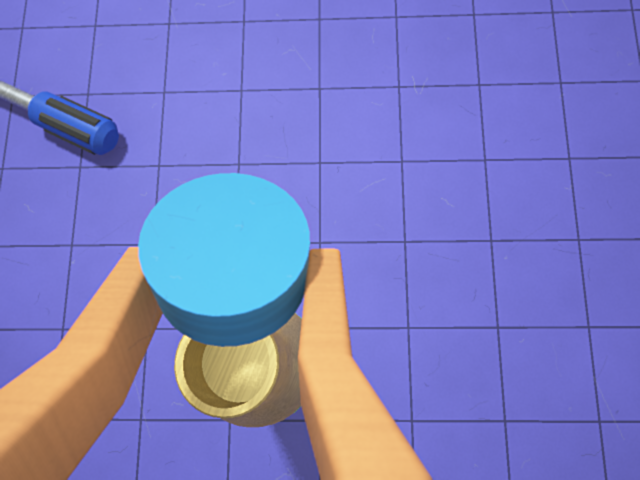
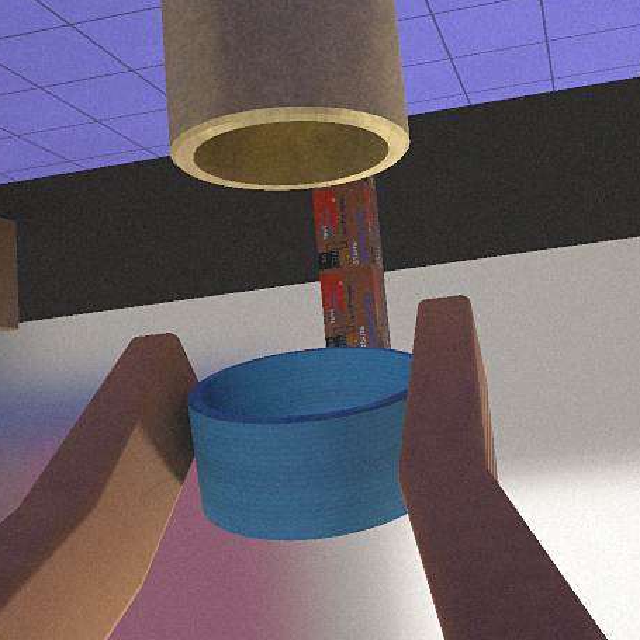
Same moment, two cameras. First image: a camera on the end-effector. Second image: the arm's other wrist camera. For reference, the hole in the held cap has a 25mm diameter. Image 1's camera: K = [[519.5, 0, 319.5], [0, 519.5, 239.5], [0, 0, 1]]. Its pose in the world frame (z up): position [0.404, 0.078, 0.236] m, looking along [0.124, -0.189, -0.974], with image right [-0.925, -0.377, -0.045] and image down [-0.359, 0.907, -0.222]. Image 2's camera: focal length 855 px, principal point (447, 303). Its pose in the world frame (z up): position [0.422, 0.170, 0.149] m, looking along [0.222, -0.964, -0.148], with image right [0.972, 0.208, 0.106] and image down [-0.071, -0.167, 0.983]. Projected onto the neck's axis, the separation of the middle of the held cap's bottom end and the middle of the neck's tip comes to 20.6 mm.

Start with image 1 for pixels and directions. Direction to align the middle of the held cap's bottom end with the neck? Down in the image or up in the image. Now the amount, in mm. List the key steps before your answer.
Leading end at (232, 276), neck at (226, 362)
Gap along the axis ≈ 20.6 mm
Pushed straight on, it lands at (251, 290)
Its miss has a component of 72.5 px up in the image
Scale that way ≈ 4.61 px/mm
Offset = 72.5 / 4.61 = 15.7 mm
Final answer: 15.7 mm down
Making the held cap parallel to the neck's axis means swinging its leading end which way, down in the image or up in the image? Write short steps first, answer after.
Leading end at (232, 276)
10 mm back along its center line: (227, 247)
If it were straight, that would be at (219, 266)
The difference has a component of 20.2 px up in the image
At about 5.91 px/mm, that's 20.2 / 5.91 = 3.4 mm
Its back end leans asin(3.4 / 10) = 20° that way, so its leading end points down in the image
Final answer: Up
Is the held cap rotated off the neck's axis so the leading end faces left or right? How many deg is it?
5° left
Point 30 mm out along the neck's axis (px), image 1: (184, 364)
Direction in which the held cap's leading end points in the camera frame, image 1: [-0.05, 0.54, 0.84]
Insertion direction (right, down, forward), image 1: [0.04, 0.22, 0.97]
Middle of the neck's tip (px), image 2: (293, 156)
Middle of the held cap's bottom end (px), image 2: (312, 378)
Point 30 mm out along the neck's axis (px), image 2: (318, 465)
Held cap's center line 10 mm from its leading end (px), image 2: (321, 461)
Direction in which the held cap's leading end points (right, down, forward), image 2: [-0.07, -0.98, -0.21]
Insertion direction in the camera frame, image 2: [-0.11, -0.98, 0.15]
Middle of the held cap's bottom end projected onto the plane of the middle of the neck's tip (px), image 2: (298, 203)
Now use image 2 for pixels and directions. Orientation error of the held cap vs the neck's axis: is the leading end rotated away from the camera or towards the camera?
Towards
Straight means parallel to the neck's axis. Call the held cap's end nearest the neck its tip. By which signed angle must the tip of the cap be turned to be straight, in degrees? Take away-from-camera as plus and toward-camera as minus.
+21°
